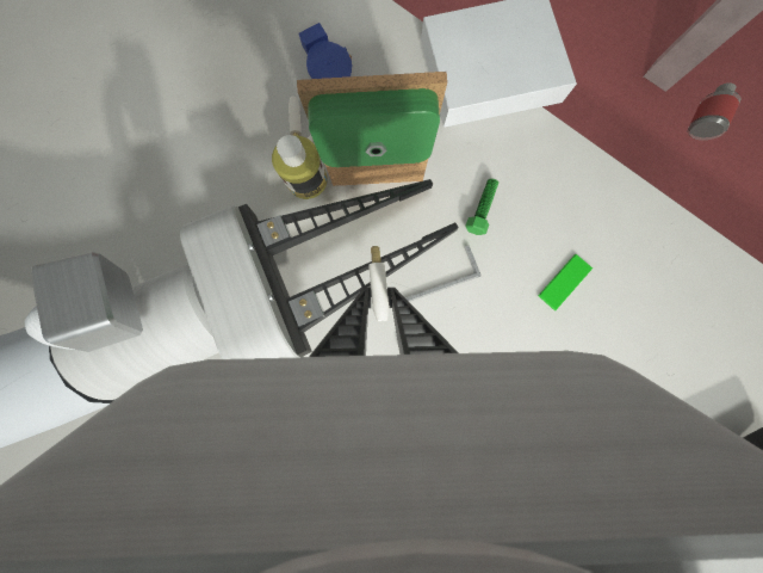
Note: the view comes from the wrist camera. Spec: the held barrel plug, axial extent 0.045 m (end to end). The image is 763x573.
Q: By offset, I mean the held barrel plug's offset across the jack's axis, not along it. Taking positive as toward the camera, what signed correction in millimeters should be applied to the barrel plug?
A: +4 mm

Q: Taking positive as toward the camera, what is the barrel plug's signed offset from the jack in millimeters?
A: -4 mm

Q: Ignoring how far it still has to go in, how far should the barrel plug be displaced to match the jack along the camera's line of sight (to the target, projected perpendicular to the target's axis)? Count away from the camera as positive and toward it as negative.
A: -4 mm

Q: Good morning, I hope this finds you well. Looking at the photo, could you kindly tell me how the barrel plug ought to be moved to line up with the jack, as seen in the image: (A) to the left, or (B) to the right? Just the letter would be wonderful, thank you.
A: B

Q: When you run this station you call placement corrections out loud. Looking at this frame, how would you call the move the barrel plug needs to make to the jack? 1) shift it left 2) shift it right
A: 2

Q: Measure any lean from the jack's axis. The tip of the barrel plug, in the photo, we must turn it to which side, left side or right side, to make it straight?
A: right

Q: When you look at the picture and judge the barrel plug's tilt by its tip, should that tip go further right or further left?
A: The tip should go further right.
